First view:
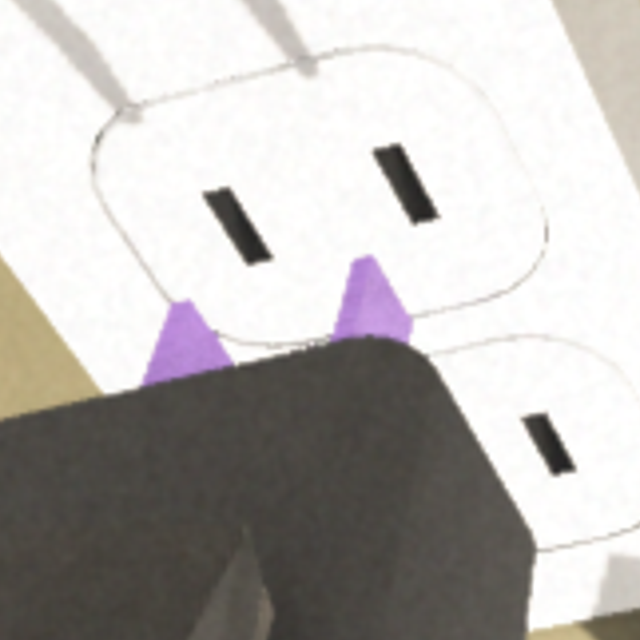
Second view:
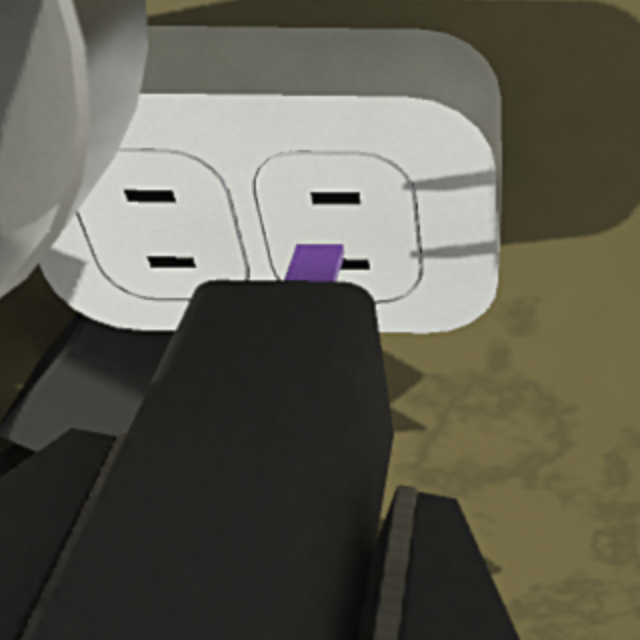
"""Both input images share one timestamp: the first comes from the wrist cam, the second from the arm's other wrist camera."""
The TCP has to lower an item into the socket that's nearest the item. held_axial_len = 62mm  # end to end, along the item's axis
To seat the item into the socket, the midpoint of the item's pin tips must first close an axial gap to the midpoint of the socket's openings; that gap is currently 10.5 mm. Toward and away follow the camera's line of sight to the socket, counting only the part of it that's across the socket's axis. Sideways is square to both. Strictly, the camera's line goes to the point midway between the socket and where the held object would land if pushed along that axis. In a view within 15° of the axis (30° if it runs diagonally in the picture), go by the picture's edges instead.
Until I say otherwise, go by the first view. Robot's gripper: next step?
It's lined up and straight, so guide it straight in.
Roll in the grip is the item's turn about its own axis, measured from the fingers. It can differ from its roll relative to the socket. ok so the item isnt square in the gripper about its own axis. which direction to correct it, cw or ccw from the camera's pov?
cw
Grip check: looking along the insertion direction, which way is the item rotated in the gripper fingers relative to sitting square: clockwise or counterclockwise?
Counterclockwise
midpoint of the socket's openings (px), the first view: (321, 206)
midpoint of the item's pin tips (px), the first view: (294, 309)
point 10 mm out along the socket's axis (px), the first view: (292, 304)
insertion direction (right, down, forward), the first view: [0.00, -0.61, 0.79]
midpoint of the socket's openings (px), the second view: (341, 232)
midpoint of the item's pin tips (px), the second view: (327, 281)
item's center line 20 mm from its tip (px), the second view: (294, 393)
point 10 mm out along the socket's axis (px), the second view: (328, 277)
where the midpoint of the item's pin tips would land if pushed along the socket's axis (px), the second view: (341, 233)
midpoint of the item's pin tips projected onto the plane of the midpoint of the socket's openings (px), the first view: (324, 205)
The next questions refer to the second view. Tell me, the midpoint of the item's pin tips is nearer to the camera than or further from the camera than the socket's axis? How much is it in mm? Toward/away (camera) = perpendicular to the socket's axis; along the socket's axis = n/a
0.2 mm further
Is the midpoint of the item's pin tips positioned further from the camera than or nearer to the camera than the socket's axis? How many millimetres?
0.2 mm further
